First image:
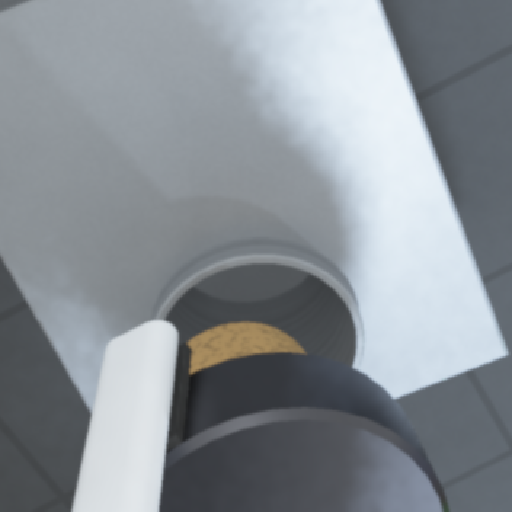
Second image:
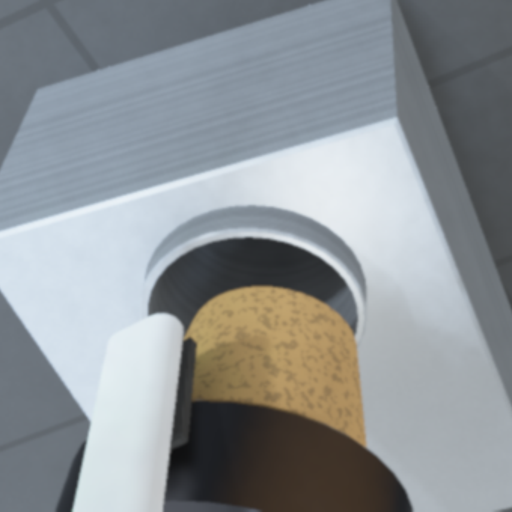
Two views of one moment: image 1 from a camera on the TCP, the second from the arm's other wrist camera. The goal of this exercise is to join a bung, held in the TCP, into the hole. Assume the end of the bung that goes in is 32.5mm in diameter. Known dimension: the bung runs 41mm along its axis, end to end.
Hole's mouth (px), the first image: (258, 350)
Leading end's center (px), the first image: (236, 394)
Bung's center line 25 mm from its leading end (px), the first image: (259, 492)
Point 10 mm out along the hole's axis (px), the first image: (261, 388)
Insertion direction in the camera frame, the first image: [-0.14, -0.36, 0.92]
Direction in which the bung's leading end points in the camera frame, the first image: [-0.24, -0.26, 0.94]
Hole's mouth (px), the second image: (253, 318)
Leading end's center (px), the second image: (274, 344)
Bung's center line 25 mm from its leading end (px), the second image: (244, 494)
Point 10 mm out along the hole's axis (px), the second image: (247, 365)
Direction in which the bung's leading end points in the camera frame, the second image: [0.08, -0.59, 0.80]
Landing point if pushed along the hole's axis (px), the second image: (277, 307)
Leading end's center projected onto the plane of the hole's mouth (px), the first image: (235, 364)

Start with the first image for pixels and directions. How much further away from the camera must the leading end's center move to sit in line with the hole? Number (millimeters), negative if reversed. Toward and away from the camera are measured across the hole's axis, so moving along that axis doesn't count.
-2.3

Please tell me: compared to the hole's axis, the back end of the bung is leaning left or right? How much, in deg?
Right, 6°

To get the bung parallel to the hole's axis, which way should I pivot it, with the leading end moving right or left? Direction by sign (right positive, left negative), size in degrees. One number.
+6

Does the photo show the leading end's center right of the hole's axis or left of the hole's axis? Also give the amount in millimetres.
Left, 3.9 mm

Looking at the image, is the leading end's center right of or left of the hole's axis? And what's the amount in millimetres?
Left, 3.9 mm

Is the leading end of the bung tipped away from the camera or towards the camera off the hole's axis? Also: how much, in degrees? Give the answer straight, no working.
Away, 5°
